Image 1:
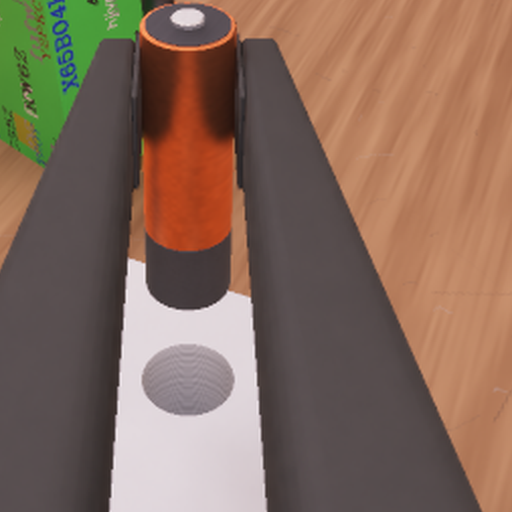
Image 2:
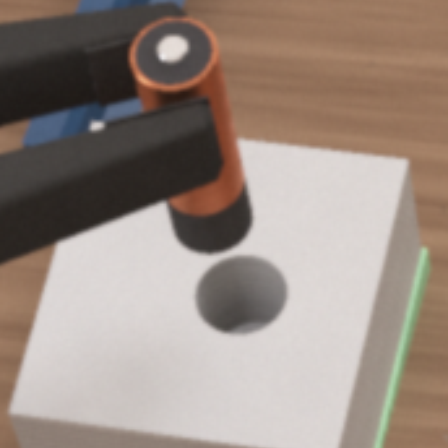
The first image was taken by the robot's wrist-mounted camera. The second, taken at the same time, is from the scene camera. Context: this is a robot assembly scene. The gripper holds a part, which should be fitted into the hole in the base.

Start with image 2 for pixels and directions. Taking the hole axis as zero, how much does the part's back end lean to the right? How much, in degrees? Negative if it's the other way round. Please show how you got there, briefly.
Tip at [212, 221]
50 mm back along its center line: [173, 52]
If it were straight, that would be at [173, 52]
The difference has a component of 0.0 px to the left
At about 6.17 px/mm, that's 0.0 / 6.17 = 0.0 mm
Its back end leans asin(0.0 / 50) = 0° that way
Final answer: 0
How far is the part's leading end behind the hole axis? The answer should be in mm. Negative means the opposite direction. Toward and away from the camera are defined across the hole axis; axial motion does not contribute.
-0.1
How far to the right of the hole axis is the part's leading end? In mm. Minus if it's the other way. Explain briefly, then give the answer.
Tip at [212, 221], hole at [241, 294]
Gap along the axis ≈ 24.9 mm
Pushed straight in, it lands at [230, 297]
Its miss has a component of 11.0 px to the left
Scale that way ≈ 5.58 px/mm
Offset = 11.0 / 5.58 = 2.0 mm
Final answer: -2.0
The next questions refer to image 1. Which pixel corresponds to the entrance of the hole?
[188, 378]
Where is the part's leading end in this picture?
[188, 281]
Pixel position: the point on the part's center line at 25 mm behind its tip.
[188, 161]
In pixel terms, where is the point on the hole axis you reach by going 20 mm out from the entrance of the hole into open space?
[187, 295]
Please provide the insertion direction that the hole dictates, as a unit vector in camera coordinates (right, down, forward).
[0.00, 0.88, 0.47]
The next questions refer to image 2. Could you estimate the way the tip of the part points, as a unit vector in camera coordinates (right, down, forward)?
[0.12, 0.47, 0.88]
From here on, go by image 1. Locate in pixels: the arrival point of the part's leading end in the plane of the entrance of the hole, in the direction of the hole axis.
[188, 387]
